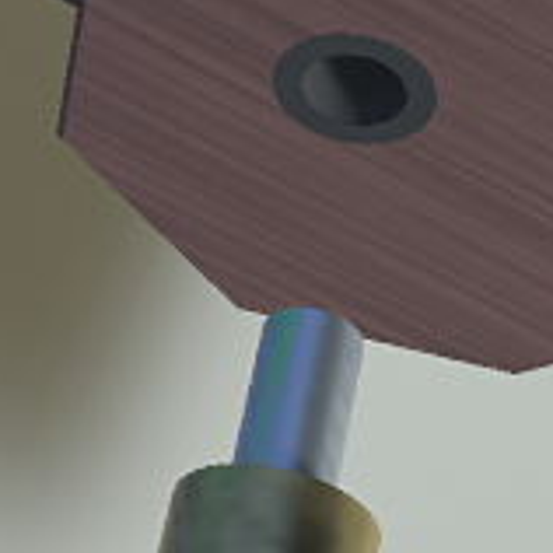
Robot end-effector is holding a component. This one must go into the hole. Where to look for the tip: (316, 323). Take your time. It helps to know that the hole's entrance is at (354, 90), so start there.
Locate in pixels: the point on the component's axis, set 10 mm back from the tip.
(279, 499)
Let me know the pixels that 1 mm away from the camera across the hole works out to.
11.0
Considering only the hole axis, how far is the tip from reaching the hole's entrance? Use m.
0.0161 m
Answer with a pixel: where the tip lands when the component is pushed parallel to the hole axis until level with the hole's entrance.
(355, 90)
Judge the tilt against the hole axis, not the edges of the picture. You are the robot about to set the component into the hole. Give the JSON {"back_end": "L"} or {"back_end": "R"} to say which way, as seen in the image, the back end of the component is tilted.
{"back_end": "L"}
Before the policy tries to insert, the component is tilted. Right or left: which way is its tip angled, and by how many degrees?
Right, 2 degrees
